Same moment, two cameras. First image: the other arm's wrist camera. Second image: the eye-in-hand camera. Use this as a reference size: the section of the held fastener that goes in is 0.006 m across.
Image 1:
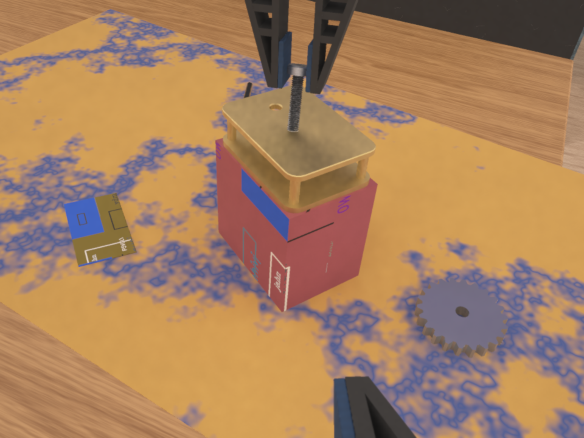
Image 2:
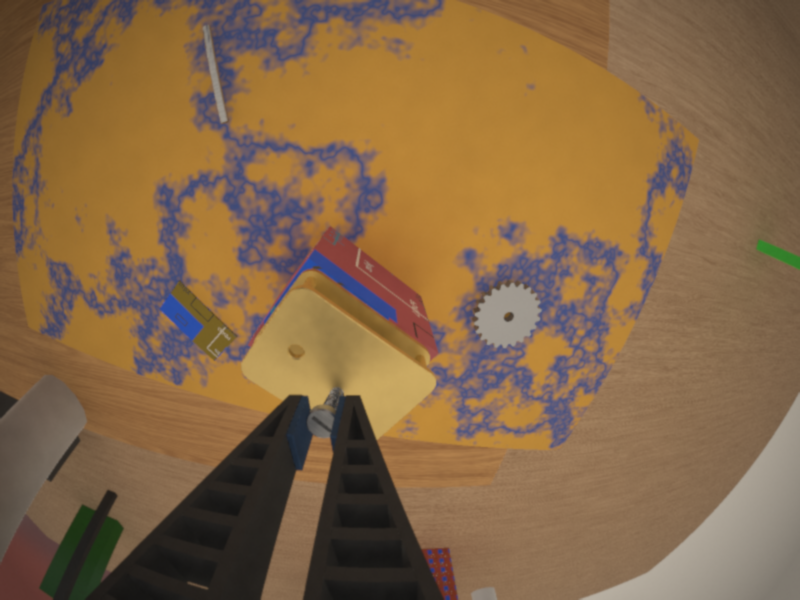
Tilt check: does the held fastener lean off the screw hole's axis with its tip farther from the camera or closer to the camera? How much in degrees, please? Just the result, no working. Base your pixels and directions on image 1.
20° closer

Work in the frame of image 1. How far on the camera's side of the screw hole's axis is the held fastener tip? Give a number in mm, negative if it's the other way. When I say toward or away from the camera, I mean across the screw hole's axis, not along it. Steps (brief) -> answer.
Image 1: tip at (292, 130), screw hole at (275, 106)
Image 2: tip at (337, 393), screw hole at (295, 352)
Let g be the gap along the axis, d the offset away from image 1's camera, and s the offset to the right in image 1
s ≈ 9.5 mm
In image 1 it looks -11.2 mm out along the axis: 0.86 g + 0.51 d - 0.01 s = -11.2
In image 2 it looks 10.2 mm out along the axis: 0.57 g - 0.63 d - 0.53 s = 10.2
Solving: g = 0.9 mm, d = -23.3 mm
Answer: 23.3

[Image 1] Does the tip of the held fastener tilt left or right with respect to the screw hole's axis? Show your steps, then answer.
Tip at (292, 130)
30 mm back along its center line: (298, 69)
If it were straight, that would be at (296, 76)
The difference has a component of 2.1 px right
At about 2.11 px/mm, that's 2.1 / 2.11 = 1.0 mm
Its back end leans asin(1.0 / 30) = 2° that way, so its tip points left
Answer: left

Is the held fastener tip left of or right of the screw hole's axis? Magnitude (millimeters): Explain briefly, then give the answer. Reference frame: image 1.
Tip at (292, 130), screw hole at (275, 106)
Gap along the axis ≈ 1.1 mm
Pushed straight in, it lands at (292, 132)
Its miss has a component of 18.3 px right
Scale that way ≈ 1.93 px/mm
Offset = 18.3 / 1.93 = 9.5 mm
Answer: 9.5 mm right
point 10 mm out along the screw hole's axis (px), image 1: (276, 90)
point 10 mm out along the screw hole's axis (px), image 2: (290, 366)
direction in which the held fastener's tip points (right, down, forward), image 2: [-0.01, -0.07, 1.00]
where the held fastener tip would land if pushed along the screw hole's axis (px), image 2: (337, 391)

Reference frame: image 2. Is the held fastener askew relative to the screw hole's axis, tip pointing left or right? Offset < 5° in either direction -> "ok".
right

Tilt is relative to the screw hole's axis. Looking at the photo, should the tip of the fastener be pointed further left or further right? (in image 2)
It should be pointed further left.
